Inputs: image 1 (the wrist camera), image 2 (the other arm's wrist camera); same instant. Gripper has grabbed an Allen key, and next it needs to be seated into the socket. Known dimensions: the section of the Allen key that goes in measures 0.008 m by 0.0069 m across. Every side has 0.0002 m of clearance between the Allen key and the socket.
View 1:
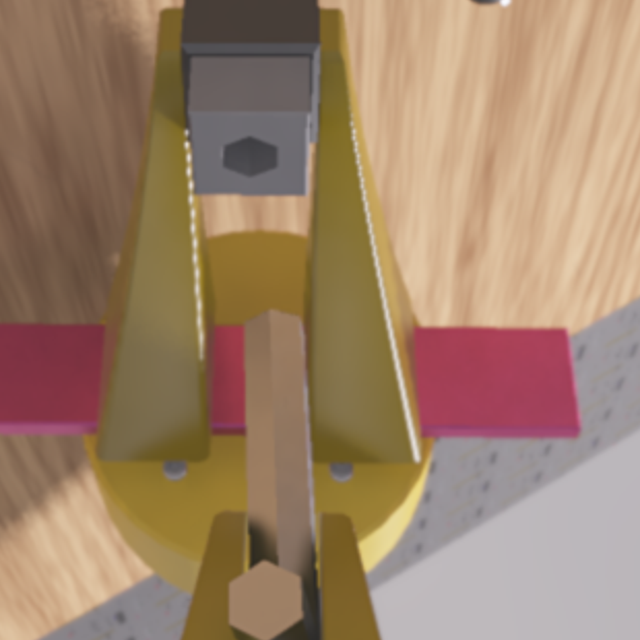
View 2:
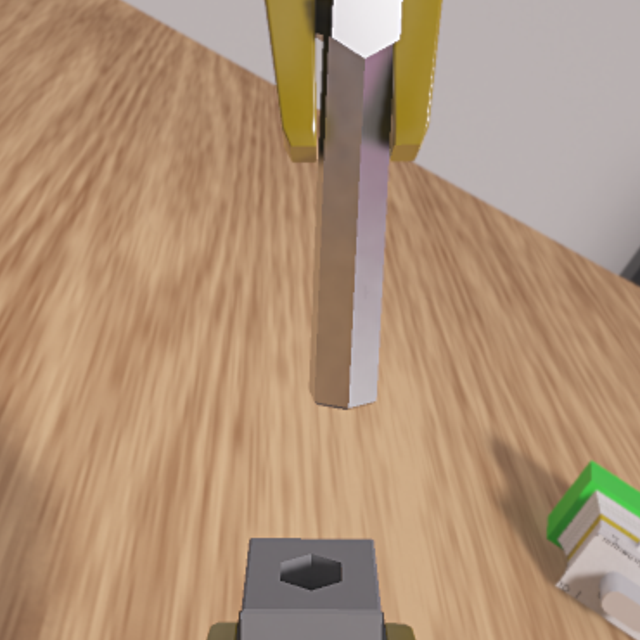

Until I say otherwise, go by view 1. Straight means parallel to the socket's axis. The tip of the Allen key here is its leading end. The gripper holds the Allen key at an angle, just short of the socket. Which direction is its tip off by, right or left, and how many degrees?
Left, 2 degrees

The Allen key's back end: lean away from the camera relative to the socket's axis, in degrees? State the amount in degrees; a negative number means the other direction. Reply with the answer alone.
-2

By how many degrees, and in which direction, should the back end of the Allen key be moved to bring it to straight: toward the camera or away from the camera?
2°, away from the camera

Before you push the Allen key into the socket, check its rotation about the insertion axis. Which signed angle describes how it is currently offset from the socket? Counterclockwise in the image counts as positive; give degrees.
+9°

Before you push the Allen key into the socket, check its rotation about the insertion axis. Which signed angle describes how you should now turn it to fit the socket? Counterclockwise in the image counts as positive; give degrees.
-9°

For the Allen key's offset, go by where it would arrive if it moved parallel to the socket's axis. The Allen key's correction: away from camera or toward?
Toward the camera.
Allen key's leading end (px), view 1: (274, 325)
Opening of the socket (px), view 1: (249, 157)
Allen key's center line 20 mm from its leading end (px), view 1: (279, 470)
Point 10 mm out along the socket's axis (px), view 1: (248, 215)
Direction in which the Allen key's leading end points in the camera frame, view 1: [-0.02, -0.70, 0.72]
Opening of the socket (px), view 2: (311, 571)
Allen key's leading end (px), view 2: (342, 399)
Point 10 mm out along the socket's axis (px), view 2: (311, 495)
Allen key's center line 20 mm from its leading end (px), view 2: (350, 223)
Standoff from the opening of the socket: 0.0239 m
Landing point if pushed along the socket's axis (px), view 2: (340, 591)
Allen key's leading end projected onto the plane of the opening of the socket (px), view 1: (274, 178)
